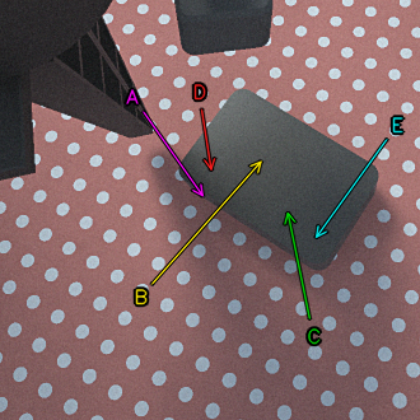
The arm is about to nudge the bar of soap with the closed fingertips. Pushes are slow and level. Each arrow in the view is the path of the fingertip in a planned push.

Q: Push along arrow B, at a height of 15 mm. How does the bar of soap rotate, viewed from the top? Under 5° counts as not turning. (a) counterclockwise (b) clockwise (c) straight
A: b
